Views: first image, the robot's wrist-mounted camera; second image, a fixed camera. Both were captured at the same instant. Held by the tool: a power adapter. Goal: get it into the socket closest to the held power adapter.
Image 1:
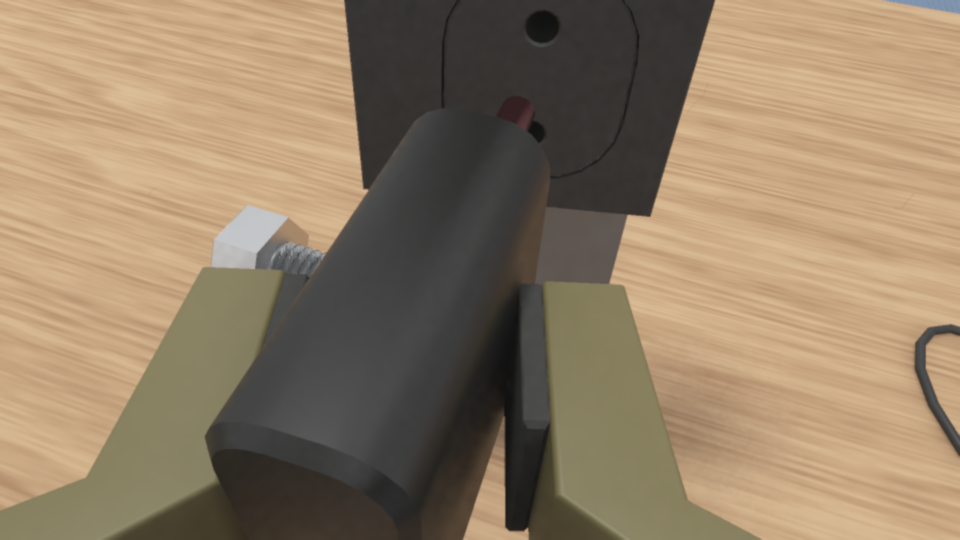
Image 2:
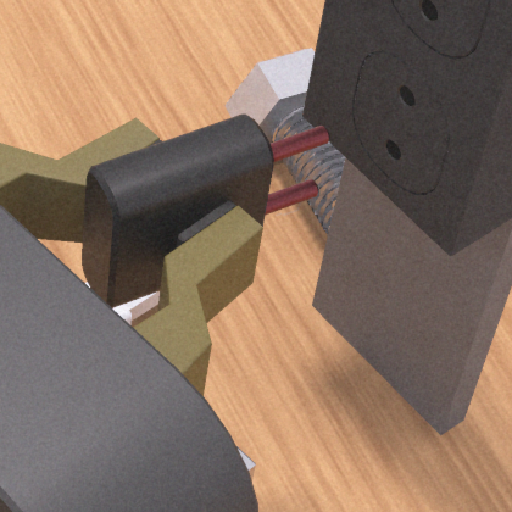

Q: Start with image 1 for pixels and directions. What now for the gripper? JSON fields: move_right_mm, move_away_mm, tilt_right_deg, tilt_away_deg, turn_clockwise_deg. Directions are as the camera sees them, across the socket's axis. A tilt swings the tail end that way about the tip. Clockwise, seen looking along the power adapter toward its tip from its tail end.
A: {"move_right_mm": 2.2, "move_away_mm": 0.2, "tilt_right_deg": 12, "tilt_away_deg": 0, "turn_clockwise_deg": 0}

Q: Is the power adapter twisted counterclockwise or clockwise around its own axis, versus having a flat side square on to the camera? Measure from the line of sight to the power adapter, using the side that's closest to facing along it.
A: Counterclockwise
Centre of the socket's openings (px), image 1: [535, 85]
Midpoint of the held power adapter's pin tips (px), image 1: [513, 168]
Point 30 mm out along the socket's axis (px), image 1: [526, 206]
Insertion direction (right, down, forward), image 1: [0.10, -0.71, 0.70]
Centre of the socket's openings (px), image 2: [399, 124]
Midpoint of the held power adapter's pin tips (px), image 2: [320, 160]
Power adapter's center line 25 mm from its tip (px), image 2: [223, 195]
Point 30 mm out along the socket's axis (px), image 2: [301, 181]
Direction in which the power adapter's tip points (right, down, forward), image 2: [0.91, -0.33, 0.26]
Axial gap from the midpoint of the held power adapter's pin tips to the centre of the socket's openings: 23 mm
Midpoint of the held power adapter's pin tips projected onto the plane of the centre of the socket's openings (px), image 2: [393, 118]
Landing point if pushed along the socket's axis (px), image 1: [522, 83]

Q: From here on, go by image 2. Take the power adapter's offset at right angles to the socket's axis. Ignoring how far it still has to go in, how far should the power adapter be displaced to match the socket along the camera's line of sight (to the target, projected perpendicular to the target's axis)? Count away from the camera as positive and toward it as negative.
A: -1 mm

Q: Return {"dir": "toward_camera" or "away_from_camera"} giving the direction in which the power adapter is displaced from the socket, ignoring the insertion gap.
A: {"dir": "away_from_camera"}
